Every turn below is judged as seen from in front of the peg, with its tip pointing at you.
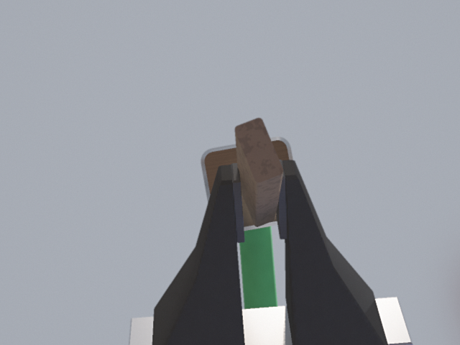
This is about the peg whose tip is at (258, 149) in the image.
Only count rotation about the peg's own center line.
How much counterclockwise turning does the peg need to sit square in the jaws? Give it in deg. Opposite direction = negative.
-17

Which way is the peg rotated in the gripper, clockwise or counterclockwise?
Counterclockwise
